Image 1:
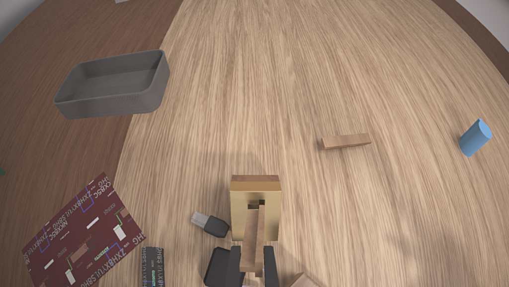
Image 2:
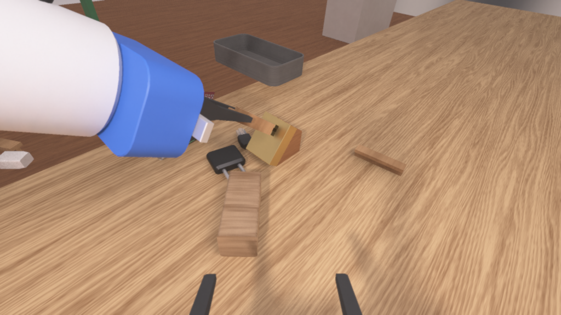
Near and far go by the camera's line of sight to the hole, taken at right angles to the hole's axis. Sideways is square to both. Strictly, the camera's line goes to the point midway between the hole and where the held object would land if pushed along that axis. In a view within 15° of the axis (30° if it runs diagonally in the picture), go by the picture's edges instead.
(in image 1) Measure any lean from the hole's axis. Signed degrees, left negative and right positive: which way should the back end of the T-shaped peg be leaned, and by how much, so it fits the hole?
+3.7°

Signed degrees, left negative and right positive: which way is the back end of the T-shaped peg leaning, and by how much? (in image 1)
-3.7°
